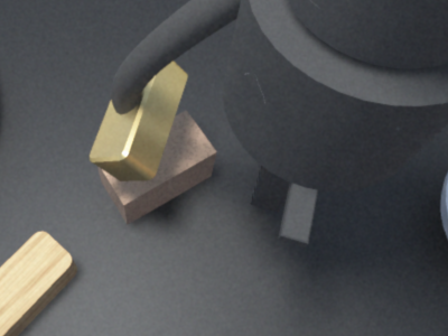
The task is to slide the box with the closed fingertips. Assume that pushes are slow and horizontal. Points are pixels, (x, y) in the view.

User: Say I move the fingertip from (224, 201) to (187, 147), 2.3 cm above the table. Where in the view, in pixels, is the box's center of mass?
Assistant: (156, 168)

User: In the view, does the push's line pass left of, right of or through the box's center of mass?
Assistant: Right of it

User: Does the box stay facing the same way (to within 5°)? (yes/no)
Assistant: no
